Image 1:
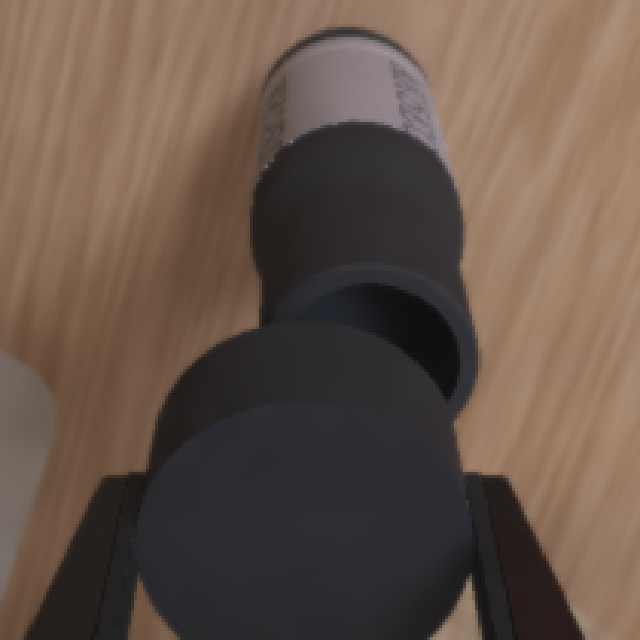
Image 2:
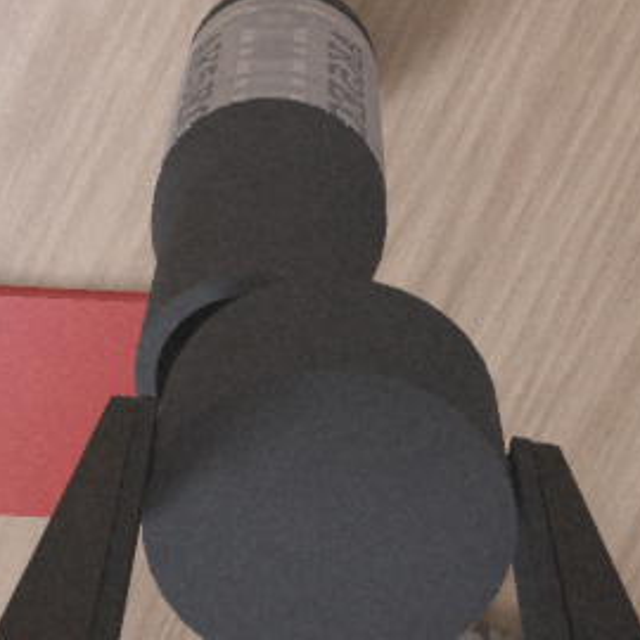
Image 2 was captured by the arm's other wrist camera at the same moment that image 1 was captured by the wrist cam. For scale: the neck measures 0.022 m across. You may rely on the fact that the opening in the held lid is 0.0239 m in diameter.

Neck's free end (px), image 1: (368, 365)
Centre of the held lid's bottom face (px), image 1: (304, 452)
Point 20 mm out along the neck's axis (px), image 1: (381, 523)
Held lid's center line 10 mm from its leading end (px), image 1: (304, 538)
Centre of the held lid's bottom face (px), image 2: (329, 421)
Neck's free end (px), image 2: (255, 381)
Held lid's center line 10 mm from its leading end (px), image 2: (329, 518)
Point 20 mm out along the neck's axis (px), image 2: (239, 571)
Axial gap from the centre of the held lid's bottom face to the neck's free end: 7.8 mm
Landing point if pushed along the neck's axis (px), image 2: (329, 356)
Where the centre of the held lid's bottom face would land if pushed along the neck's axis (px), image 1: (304, 396)
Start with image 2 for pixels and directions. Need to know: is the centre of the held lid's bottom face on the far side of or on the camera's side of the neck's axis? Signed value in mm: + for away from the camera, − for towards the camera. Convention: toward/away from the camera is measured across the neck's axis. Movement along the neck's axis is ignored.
-2.9
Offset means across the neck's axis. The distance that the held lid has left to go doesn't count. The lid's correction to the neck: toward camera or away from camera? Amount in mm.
Away from camera, 2.9 mm.
